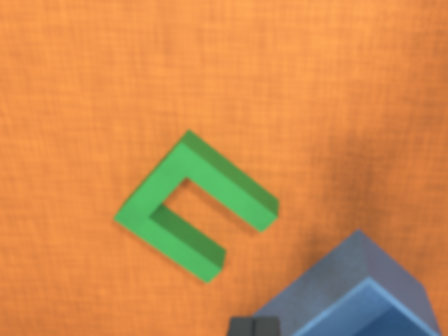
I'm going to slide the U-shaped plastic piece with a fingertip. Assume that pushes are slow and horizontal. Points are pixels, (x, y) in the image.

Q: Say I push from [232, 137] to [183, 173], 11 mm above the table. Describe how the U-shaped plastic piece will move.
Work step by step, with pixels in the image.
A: In the image, it goes mostly left.
The center of mass is at [191, 203].
The push's line passes above the center of mass.
Pushing left, above the center of mass, turns it counterclockwise.
Answer: It slides, and turns counterclockwise by about 20° (seen from above).
